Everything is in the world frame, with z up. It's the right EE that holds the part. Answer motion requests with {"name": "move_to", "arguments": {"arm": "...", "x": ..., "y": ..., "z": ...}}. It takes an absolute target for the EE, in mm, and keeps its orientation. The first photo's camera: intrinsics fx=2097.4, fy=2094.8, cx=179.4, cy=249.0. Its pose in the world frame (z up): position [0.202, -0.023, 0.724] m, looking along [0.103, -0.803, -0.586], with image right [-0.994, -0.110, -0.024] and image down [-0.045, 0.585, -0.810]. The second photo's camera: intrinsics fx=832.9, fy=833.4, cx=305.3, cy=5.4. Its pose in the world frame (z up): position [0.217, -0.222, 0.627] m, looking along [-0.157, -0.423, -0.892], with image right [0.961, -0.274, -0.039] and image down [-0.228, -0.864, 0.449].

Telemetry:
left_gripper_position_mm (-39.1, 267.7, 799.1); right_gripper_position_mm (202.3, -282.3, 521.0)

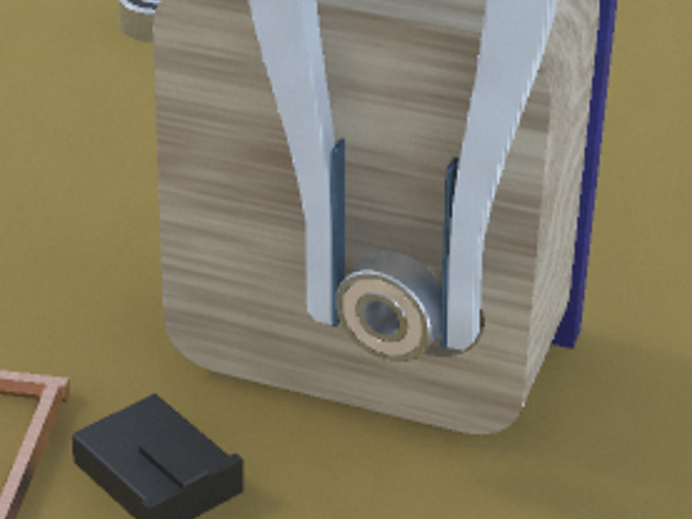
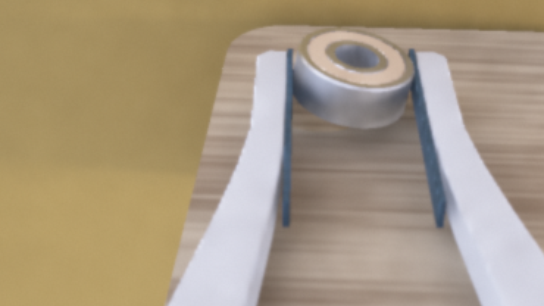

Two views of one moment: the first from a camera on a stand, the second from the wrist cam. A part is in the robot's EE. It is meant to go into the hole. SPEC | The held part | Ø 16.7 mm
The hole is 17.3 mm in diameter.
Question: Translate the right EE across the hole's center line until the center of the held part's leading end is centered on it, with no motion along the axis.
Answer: {"name": "move_to", "arguments": {"arm": "right", "x": 198.5, "y": -281.2, "z": 515.9}}
